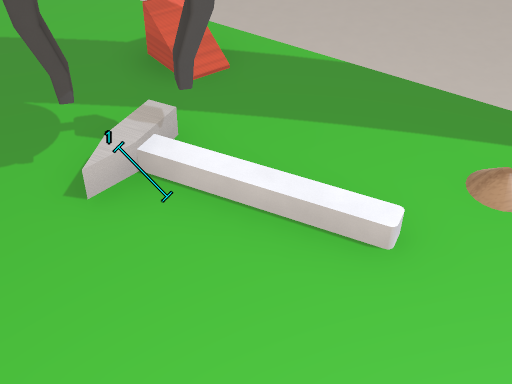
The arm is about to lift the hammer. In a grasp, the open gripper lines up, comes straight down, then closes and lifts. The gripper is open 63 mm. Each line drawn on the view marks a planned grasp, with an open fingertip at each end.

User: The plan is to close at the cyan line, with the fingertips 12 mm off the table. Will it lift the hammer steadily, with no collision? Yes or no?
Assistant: No

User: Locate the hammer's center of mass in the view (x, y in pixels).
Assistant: (148, 146)
